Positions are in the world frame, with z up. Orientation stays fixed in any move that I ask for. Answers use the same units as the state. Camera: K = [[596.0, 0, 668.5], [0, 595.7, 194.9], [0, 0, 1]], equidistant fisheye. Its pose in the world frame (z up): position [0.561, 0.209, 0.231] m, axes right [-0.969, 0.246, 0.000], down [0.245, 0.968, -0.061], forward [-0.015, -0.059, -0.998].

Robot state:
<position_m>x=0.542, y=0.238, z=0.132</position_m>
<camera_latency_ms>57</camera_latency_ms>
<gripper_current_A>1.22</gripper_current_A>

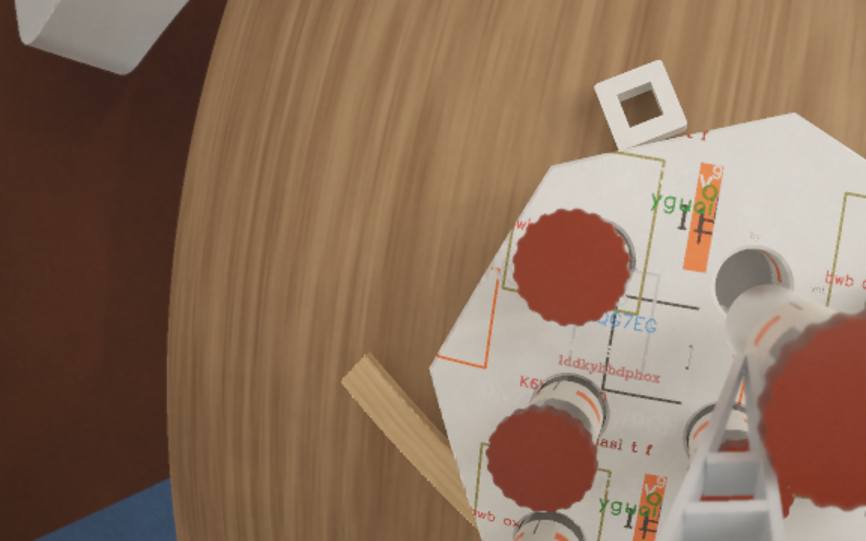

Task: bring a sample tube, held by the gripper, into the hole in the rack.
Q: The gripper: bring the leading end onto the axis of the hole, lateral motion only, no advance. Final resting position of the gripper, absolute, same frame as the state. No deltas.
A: x=0.540, y=0.230, z=0.132
